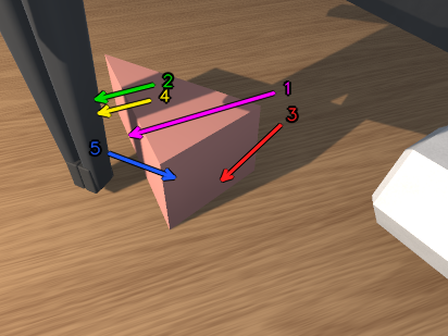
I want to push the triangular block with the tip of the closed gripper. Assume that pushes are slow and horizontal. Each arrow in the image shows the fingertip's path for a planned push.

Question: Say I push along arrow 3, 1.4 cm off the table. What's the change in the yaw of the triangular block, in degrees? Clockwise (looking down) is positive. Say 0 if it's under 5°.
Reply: 34
